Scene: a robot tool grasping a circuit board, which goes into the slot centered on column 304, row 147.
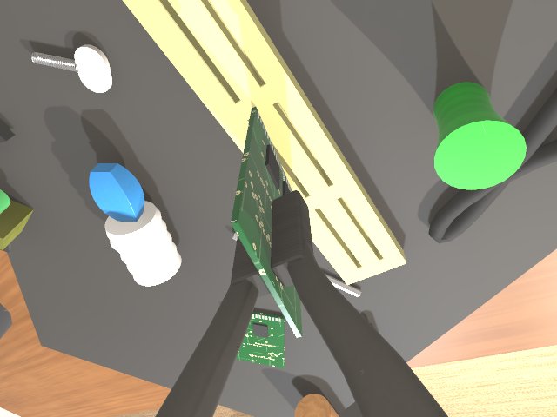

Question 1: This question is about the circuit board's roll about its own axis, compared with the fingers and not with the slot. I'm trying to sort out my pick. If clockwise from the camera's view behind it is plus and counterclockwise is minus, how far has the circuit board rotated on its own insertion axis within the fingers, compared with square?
7°

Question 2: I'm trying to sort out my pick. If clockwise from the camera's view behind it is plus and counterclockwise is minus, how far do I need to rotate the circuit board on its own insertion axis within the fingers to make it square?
-7°

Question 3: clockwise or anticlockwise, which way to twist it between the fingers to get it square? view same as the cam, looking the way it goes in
anticlockwise

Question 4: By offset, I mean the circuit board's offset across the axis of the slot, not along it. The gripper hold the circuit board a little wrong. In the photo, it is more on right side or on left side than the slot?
Left side

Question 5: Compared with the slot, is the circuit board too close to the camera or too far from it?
Too far

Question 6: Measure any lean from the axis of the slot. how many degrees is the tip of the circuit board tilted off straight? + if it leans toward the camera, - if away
-2°

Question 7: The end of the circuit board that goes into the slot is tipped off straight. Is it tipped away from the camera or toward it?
away

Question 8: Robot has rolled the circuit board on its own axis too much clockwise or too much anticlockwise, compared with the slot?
clockwise

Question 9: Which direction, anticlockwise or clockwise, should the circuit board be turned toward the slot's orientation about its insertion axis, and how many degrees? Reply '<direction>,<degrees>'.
anticlockwise,13

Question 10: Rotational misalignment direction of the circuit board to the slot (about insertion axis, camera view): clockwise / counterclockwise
clockwise

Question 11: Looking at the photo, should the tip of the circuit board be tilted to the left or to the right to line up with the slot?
To the right.

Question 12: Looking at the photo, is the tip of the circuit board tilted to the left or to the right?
To the left.

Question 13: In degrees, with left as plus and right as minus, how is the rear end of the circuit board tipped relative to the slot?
-4°
